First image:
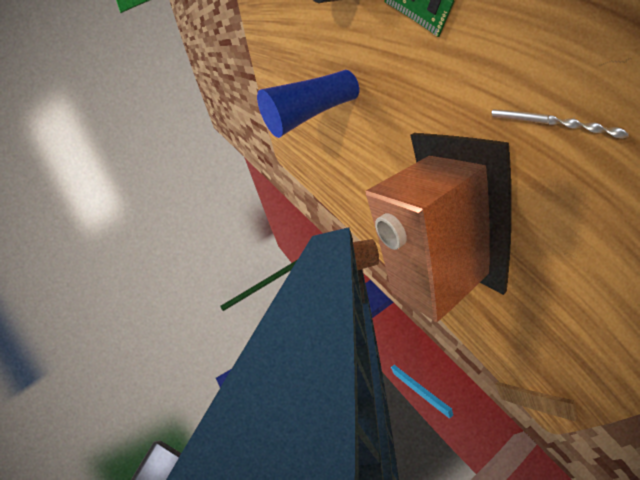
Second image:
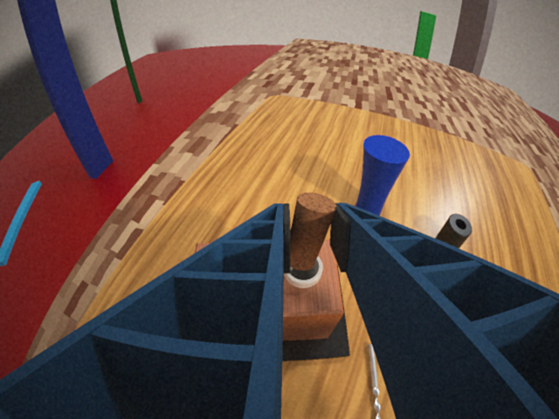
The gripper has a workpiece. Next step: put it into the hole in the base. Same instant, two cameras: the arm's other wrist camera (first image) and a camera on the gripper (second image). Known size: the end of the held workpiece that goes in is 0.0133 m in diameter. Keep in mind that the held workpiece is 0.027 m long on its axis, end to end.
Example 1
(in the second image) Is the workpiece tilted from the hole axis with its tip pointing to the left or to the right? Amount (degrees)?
left, 9°
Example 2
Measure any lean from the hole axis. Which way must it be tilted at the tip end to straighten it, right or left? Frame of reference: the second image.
right
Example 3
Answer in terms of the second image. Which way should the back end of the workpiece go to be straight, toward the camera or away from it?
Toward the camera, by 20°.
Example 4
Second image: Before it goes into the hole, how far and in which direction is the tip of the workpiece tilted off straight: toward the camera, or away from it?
20° toward the camera
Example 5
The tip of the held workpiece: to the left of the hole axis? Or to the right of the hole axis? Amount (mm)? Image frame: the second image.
left, 1.6 mm
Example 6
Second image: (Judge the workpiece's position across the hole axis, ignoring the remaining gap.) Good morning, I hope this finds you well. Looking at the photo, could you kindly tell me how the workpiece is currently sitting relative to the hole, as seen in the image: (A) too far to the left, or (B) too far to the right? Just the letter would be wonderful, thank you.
A
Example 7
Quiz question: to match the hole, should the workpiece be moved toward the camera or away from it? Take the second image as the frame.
Away from it
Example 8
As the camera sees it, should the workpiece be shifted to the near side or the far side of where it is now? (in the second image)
the far side
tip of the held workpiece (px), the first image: (374, 251)
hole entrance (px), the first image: (386, 234)
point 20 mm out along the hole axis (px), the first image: (353, 255)
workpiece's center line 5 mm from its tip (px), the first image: (364, 254)
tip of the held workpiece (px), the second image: (300, 260)
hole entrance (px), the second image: (303, 266)
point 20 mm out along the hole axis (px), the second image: (305, 240)
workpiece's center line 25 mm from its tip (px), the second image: (315, 207)
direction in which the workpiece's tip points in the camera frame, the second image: [-0.17, 0.85, 0.49]
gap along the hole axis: 10.9 mm
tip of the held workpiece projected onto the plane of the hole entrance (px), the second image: (299, 272)
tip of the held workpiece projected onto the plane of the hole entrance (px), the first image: (392, 240)
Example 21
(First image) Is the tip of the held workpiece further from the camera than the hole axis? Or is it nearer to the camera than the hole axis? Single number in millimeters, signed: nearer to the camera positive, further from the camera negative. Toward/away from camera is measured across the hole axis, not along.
1.3
